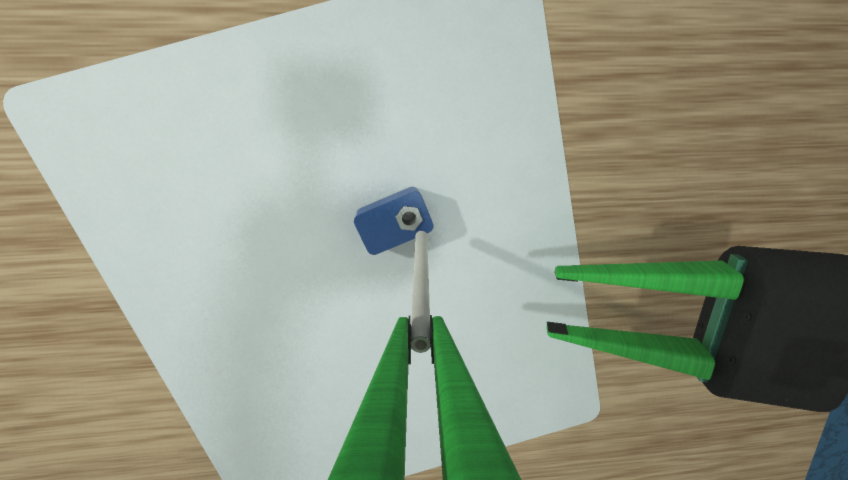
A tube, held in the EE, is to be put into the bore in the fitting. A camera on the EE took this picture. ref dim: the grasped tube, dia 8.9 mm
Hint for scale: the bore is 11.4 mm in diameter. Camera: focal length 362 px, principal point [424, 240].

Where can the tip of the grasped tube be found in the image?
[421, 236]
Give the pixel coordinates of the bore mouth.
[409, 218]
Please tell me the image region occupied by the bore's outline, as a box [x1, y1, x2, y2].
[401, 211, 416, 225]
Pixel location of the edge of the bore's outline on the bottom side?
[409, 225]
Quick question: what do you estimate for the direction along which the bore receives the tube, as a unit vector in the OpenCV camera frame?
[-0.10, -0.29, 0.95]
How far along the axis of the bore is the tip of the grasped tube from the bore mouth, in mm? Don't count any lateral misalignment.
Unclear from nearly end-on: roughly 0 to 16 mm. A look from the side would settle it.
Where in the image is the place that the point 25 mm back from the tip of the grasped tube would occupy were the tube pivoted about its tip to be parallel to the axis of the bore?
[424, 246]
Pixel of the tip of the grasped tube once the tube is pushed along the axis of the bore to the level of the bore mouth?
[420, 232]
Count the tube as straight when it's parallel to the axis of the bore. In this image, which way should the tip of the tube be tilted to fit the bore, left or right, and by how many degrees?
Left, 5.4 degrees
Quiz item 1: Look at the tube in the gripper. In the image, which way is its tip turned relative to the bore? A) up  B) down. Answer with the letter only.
A
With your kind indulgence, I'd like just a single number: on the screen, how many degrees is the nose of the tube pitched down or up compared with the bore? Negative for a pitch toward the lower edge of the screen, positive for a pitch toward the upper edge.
+5.5°
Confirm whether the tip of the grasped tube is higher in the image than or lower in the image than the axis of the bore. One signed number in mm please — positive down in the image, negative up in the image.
11.1
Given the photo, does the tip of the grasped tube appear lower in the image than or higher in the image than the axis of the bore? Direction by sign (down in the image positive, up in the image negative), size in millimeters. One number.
11.1
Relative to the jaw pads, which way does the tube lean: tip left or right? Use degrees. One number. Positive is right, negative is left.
1.0
